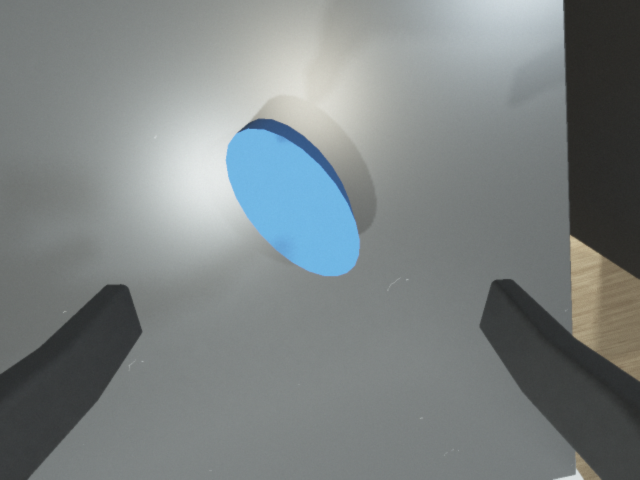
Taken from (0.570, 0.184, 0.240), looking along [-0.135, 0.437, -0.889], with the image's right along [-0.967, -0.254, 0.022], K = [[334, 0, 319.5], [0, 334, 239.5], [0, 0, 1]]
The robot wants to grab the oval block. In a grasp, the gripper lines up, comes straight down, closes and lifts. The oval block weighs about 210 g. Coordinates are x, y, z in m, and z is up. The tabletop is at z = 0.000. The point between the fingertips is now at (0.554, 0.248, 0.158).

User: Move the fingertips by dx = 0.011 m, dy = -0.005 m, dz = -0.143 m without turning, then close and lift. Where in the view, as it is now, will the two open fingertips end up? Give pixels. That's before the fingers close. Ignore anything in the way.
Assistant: (218, 164) and (377, 163)

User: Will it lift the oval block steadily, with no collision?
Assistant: Yes.
